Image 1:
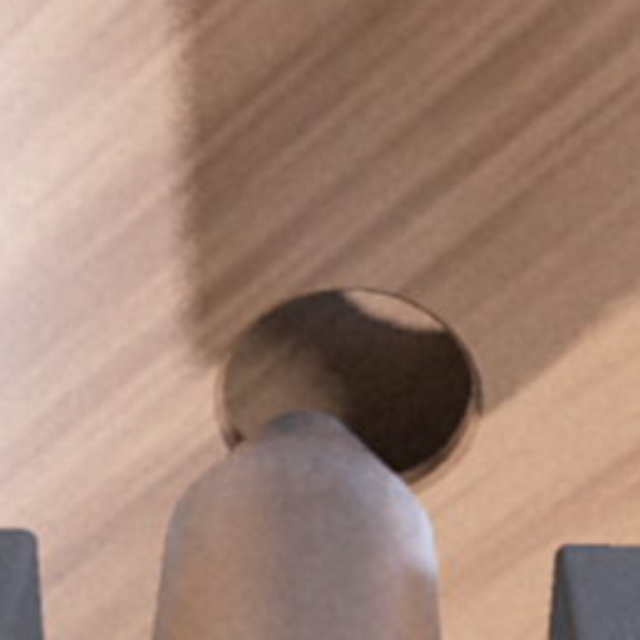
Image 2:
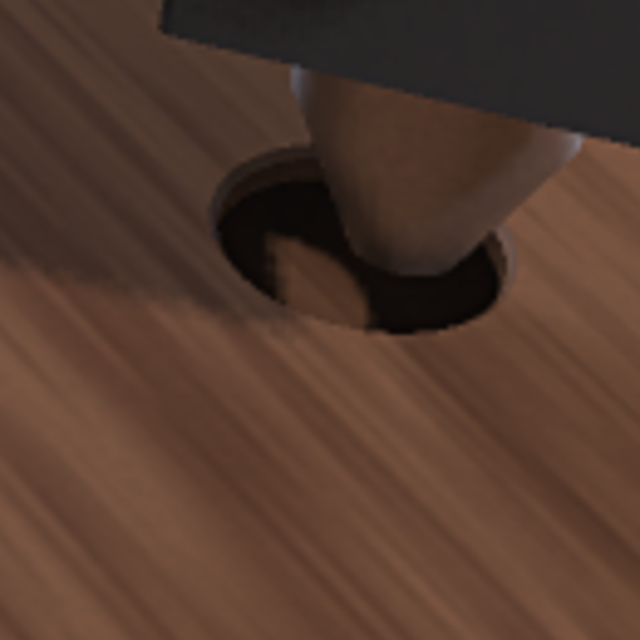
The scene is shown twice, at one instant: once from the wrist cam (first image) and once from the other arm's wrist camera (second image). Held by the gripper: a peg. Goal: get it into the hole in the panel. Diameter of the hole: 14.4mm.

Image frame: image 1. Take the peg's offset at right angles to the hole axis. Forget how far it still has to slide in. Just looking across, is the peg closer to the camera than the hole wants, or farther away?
farther away

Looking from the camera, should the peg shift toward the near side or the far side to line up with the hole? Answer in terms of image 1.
Near side

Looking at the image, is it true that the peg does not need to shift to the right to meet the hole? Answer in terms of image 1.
No
